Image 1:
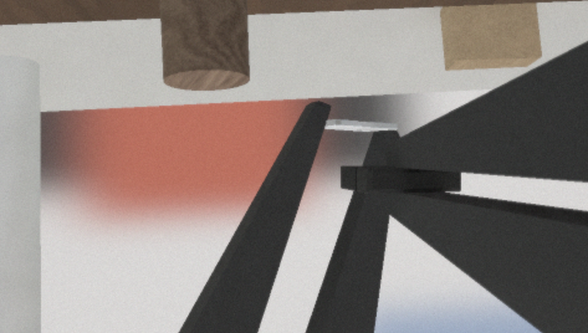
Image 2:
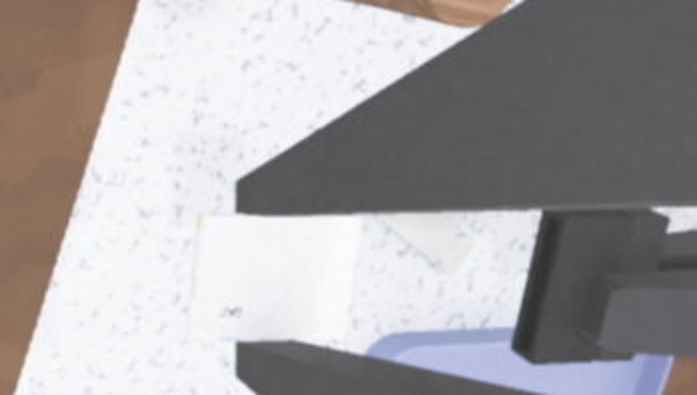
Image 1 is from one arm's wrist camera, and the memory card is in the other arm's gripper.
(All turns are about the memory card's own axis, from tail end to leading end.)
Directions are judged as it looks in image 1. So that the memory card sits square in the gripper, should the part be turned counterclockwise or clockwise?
Clockwise
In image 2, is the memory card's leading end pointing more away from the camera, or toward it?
Away
